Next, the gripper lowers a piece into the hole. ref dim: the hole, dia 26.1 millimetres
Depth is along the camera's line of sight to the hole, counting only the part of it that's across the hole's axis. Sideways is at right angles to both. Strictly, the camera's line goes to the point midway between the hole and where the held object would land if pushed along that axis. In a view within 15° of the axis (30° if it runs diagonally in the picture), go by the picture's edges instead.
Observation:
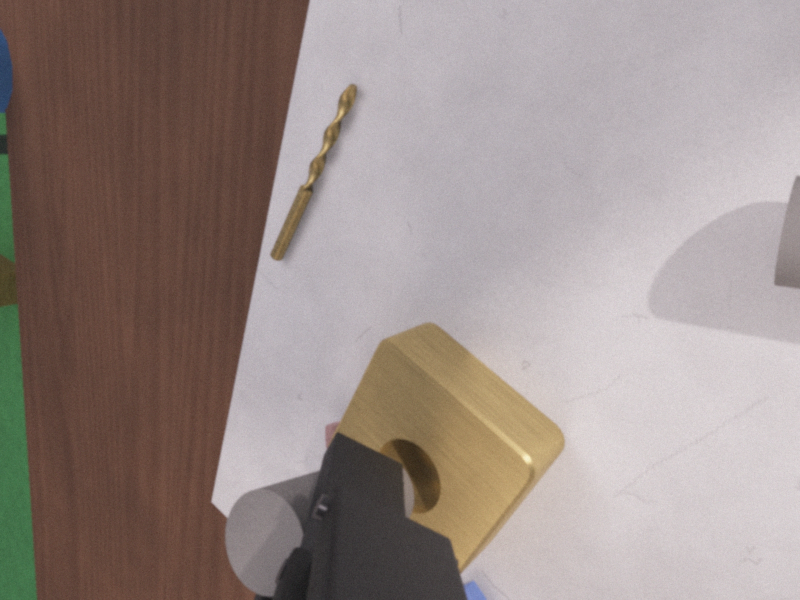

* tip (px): [379, 493]
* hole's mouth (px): [407, 476]
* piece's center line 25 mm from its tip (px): [333, 512]
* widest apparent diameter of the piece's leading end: 81 px
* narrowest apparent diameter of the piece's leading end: 65 px
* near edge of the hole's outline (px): [431, 459]
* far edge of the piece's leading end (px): [352, 511]
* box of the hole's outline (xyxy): [377, 438, 440, 513]
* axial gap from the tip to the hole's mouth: 14.1 mm
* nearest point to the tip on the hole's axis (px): [381, 495]
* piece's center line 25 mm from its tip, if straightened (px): [324, 533]
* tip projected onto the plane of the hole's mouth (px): [406, 475]

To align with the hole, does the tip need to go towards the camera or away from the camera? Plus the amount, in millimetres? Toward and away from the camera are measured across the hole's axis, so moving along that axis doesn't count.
0.3 mm towards

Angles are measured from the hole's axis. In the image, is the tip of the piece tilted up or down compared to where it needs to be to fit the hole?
down

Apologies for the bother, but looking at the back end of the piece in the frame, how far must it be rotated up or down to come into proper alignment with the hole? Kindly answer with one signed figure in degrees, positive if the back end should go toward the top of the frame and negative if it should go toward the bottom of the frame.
-7°

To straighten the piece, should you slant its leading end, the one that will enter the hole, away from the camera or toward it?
toward

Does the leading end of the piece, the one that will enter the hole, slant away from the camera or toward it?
away

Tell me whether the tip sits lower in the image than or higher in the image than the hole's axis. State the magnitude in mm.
0.6 mm higher
